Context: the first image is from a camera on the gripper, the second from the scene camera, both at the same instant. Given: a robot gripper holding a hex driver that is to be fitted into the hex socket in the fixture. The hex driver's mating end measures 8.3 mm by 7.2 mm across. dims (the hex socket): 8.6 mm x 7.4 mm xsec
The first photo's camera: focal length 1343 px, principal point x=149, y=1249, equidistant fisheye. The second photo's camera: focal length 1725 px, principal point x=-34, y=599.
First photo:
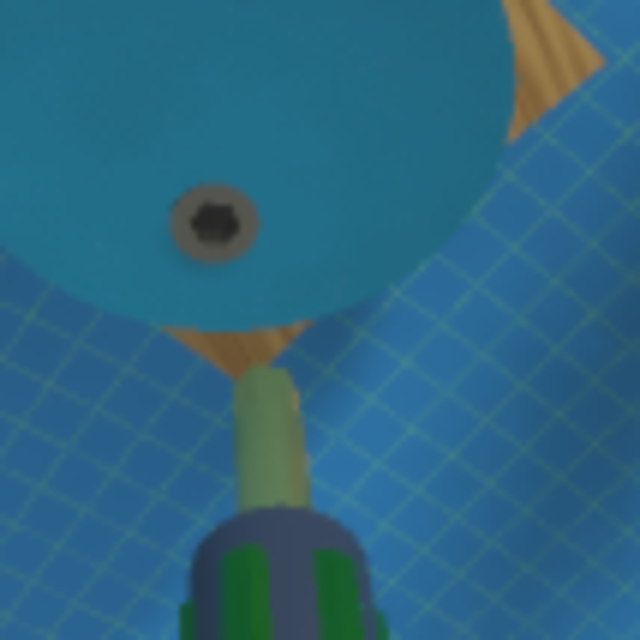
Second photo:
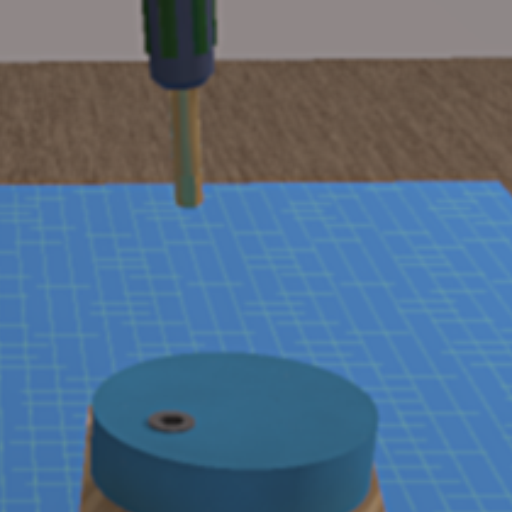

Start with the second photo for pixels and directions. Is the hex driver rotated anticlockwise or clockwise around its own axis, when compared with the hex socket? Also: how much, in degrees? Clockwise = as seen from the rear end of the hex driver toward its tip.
Hard to tell from this view: somewhere between 17° clockwise and 12° anticlockwise. A closer look or another angle would help.
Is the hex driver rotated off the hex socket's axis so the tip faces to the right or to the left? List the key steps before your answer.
Tip at x=189, y=204
50 mm back along its center line: x=180, y=32
If it were straight, that would be at x=199, y=30
The difference has a component of 19.3 px to the left
At about 3.59 px/mm, that's 19.3 / 3.59 = 5.4 mm
Its rear end leans asin(5.4 / 50) = 6° that way, so its tip points to the right
Final answer: Right
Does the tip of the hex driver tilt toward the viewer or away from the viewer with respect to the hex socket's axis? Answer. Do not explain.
Away
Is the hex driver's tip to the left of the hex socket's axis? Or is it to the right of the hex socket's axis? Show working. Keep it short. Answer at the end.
Tip at x=189, y=204, hex socket at x=171, y=420
Gap along the axis ≈ 70.2 mm
Pushed straight in, it lands at x=176, y=421
Its miss has a component of 5.1 px to the right
Scale that way ≈ 3.18 px/mm
Offset = 5.1 / 3.18 = 1.6 mm
Final answer: Right
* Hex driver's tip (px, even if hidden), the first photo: x=264, y=388
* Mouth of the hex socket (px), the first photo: x=214, y=224
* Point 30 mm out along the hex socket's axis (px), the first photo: x=227, y=283
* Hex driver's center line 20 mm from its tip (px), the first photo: x=272, y=476
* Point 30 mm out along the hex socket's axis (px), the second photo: x=176, y=331
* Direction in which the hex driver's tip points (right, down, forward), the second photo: [0.12, 0.84, 0.52]
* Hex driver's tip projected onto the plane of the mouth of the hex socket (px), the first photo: x=226, y=221
